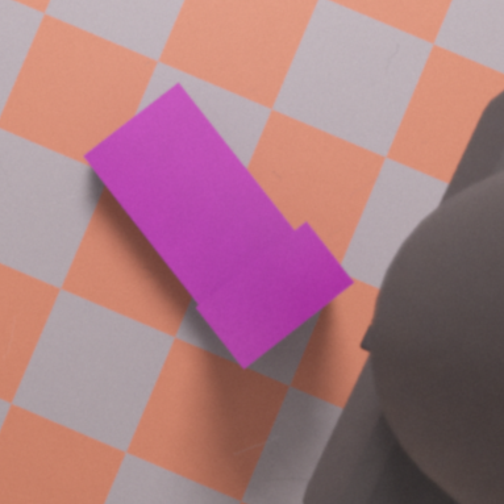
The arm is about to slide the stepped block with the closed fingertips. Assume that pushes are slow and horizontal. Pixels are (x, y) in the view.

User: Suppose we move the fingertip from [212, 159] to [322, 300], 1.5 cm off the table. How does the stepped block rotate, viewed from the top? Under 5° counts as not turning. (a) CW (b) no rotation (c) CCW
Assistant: a
